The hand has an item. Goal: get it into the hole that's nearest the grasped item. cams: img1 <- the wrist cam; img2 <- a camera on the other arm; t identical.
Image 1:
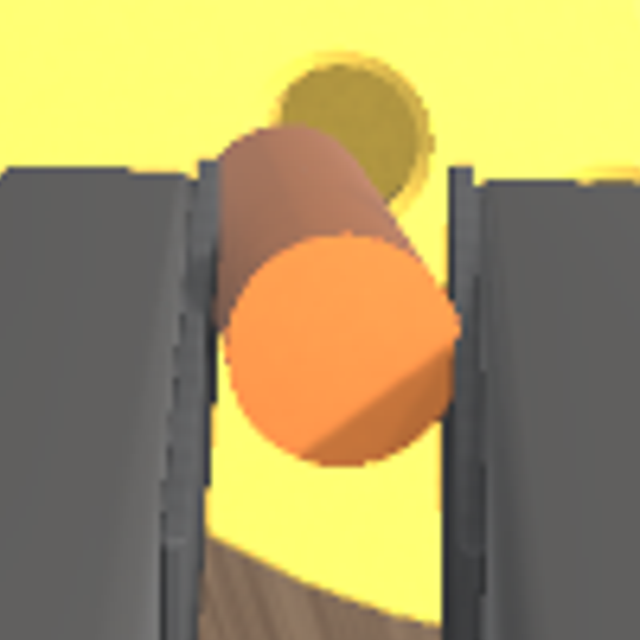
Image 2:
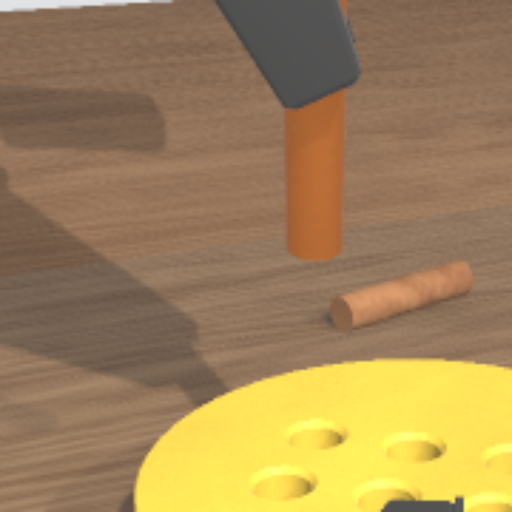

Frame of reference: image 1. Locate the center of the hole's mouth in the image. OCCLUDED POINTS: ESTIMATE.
(338, 144)
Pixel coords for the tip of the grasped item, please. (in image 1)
(284, 213)
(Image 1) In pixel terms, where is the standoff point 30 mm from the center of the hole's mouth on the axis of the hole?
(262, 223)
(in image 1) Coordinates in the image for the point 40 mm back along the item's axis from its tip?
(342, 350)
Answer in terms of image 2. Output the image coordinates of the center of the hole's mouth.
(315, 434)
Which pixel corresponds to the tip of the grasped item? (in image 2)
(314, 246)
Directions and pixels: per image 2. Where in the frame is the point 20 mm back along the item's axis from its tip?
(314, 116)
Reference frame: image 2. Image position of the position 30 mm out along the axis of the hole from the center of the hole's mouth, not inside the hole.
(309, 256)
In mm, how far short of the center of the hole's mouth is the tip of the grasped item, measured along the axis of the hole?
32.0 mm
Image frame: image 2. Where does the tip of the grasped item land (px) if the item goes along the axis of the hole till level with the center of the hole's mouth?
(321, 437)
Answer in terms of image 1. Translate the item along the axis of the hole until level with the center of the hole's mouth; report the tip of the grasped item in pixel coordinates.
(361, 130)
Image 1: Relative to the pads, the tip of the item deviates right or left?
Left
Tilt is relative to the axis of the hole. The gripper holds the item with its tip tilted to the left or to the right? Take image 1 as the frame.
The tip is tilted to the left.
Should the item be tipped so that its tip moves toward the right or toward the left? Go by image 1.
Its tip should move toward the right.
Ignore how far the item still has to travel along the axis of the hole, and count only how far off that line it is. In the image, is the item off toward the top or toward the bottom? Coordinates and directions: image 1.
Top
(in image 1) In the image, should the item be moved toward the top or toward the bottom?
Bottom
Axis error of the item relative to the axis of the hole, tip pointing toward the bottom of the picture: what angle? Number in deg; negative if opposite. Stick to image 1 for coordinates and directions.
+1
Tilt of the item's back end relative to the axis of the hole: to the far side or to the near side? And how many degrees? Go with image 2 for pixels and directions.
Near side, 11°
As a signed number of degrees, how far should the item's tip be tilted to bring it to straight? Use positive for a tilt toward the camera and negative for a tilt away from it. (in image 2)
+11°
